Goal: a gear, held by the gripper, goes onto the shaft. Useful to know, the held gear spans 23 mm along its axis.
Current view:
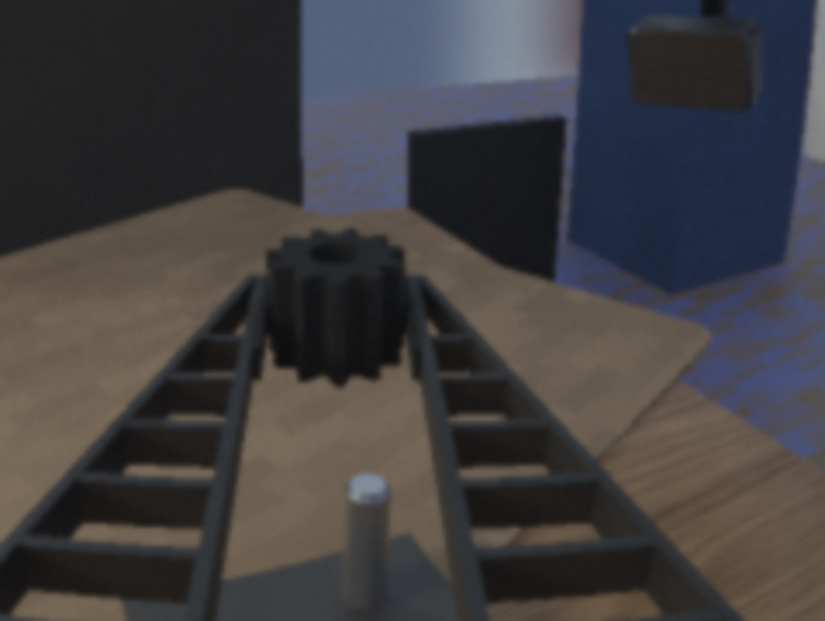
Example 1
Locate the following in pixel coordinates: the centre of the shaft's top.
[367, 484]
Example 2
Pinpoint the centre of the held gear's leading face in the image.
[337, 352]
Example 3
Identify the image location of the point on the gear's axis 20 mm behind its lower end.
[336, 265]
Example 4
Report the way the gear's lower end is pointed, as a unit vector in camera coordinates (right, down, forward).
[0.01, 0.96, 0.29]
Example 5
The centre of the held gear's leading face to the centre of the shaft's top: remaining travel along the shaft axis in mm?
37 mm
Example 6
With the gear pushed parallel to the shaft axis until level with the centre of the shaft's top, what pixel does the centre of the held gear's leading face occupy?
[337, 493]
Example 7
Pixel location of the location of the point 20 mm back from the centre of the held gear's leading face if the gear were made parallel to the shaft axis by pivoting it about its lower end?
[337, 264]
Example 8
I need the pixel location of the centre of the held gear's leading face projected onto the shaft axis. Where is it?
[370, 344]
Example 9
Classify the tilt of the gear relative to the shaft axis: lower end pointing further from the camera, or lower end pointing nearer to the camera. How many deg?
Further, 1°
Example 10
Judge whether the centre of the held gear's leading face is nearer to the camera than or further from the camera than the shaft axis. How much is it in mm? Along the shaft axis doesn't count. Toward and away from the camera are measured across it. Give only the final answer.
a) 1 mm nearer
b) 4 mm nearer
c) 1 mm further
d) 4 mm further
b
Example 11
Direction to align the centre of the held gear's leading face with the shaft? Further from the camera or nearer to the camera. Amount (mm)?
Further, 4 mm
